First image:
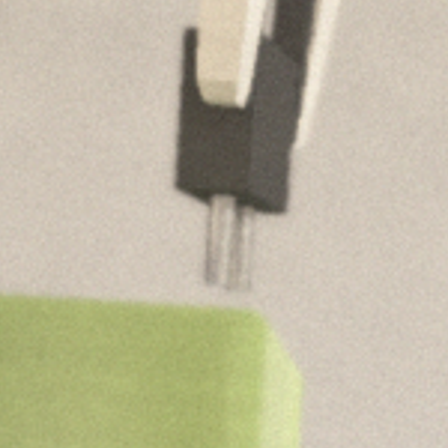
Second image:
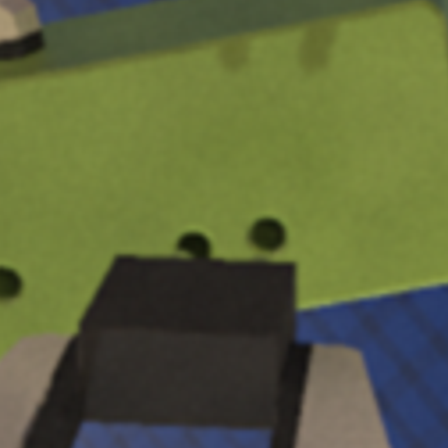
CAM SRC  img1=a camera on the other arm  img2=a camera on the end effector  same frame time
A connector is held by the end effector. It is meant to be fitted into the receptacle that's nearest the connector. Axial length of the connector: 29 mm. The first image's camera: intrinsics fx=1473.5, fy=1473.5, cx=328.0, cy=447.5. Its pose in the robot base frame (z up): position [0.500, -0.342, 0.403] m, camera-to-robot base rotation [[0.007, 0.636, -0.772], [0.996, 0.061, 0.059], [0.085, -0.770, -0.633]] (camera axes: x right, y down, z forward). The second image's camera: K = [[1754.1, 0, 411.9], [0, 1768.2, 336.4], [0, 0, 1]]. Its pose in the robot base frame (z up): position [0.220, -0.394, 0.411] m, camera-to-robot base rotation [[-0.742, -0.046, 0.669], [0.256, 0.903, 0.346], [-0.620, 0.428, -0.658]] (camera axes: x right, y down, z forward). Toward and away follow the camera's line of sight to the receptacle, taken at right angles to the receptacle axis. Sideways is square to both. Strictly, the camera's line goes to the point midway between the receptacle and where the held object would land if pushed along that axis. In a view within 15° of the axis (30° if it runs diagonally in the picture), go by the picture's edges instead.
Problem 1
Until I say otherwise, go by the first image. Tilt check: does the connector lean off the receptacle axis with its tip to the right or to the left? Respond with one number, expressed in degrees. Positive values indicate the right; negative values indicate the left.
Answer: 0
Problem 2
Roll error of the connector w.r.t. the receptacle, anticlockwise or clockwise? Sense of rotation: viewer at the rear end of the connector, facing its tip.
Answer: Clockwise
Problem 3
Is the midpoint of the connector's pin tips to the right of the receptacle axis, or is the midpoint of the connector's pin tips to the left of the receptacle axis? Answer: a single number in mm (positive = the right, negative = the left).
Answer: -0.3
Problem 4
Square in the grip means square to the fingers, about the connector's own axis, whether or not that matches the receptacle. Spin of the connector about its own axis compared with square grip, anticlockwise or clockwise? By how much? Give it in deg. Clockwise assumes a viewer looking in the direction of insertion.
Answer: 0°
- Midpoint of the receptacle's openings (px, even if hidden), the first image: (225, 361)
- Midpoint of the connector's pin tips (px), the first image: (227, 288)
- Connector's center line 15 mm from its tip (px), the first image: (235, 162)
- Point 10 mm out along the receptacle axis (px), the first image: (231, 278)
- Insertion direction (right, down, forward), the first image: [-0.06, 1.00, 0.01]
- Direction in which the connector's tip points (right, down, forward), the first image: [-0.06, 1.00, 0.01]
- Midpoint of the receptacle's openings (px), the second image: (230, 242)
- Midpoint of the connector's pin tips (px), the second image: (220, 267)
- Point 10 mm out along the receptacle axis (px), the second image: (219, 274)
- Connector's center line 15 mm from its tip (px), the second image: (200, 320)
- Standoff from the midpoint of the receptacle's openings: 8.8 mm
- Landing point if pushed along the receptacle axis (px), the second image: (230, 239)
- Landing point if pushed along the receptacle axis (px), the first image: (223, 361)
